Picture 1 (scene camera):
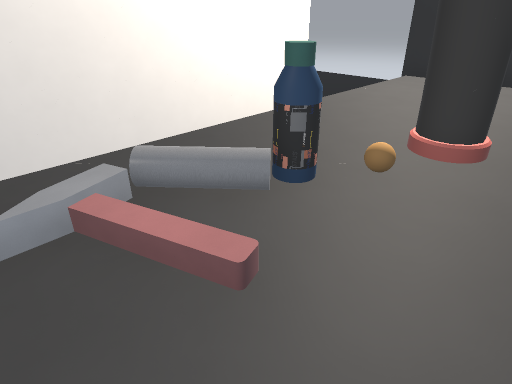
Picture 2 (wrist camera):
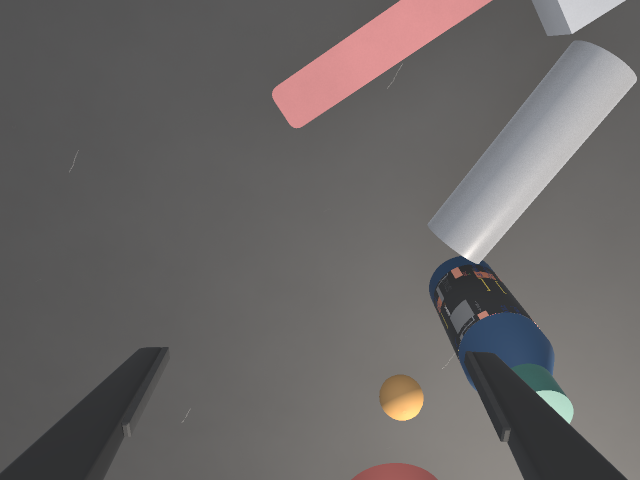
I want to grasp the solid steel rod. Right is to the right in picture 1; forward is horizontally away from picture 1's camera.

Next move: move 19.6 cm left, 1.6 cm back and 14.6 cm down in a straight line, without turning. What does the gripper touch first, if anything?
Nothing
